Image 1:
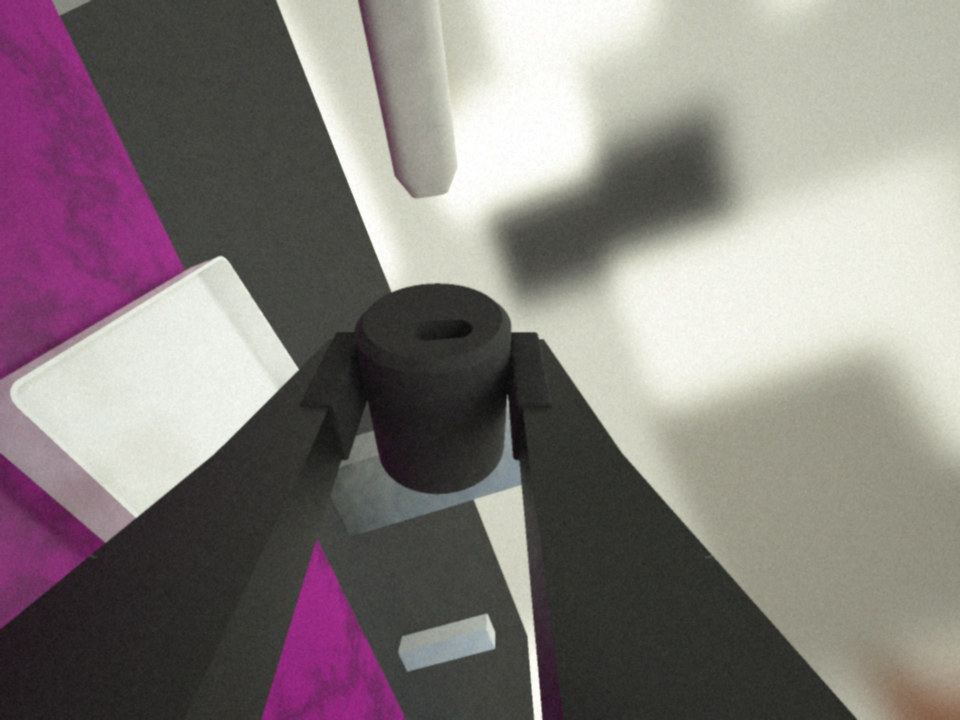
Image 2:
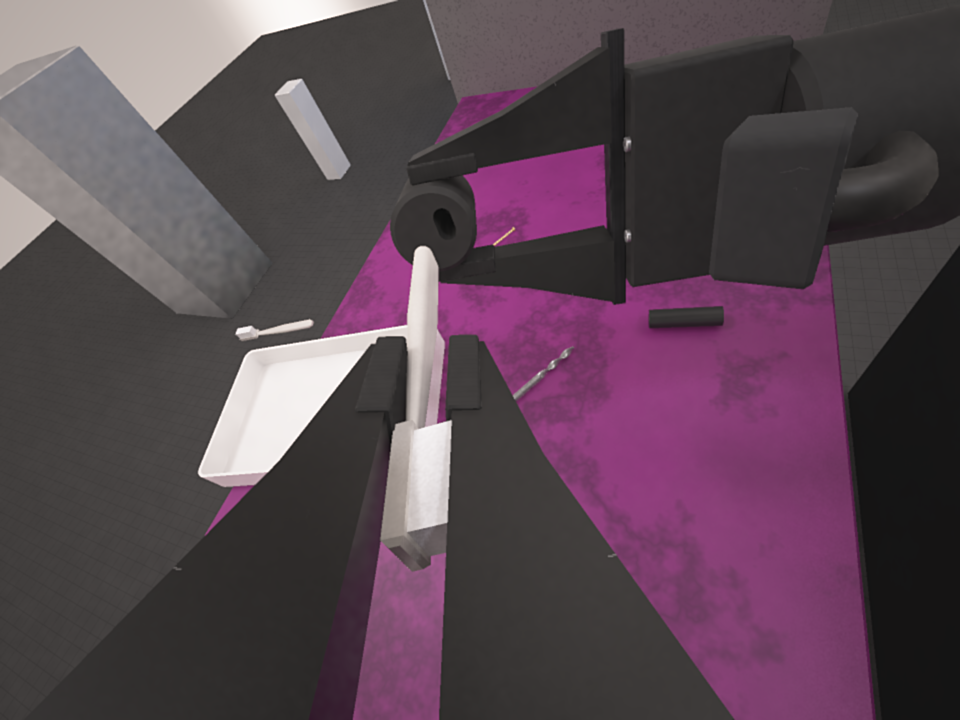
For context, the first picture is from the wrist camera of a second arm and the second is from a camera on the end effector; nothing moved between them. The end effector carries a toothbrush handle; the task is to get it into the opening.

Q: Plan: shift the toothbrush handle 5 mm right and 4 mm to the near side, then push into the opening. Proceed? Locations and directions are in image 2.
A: Not yet. Tilt the toothbrush handle's tail end 3° left and 5° to the near side, pivoting on its leading end. Then make that move, and guide it straight in.
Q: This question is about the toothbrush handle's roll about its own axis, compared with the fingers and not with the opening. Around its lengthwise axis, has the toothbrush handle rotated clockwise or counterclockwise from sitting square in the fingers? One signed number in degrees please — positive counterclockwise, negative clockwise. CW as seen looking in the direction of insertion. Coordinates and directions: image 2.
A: 18
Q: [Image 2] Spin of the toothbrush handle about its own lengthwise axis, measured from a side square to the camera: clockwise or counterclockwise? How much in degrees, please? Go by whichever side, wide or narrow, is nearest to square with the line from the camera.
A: Counterclockwise, 27°
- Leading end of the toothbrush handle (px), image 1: [430, 193]
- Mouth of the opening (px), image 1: [442, 329]
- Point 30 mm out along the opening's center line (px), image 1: [434, 180]
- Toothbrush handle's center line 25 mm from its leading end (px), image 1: [402, 22]
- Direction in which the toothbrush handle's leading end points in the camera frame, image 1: [0.10, 0.78, 0.62]
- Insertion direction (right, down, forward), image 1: [-0.01, 0.79, 0.61]
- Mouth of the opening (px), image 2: [444, 224]
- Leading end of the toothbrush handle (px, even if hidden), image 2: [427, 256]
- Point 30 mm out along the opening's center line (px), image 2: [441, 253]
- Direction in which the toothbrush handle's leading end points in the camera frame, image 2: [-0.06, -0.65, 0.76]
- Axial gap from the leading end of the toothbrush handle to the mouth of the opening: 26 mm
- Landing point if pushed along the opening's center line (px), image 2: [431, 230]
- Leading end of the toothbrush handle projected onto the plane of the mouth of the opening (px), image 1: [437, 315]
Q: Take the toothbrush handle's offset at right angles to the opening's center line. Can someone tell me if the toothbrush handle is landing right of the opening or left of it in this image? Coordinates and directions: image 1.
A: It's landing left of it.
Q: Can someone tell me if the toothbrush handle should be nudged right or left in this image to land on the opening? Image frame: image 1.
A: It should be nudged right.
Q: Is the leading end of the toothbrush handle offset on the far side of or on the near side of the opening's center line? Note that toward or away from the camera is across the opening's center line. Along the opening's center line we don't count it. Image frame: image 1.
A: Far side
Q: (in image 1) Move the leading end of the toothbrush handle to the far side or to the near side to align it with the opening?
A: Near side
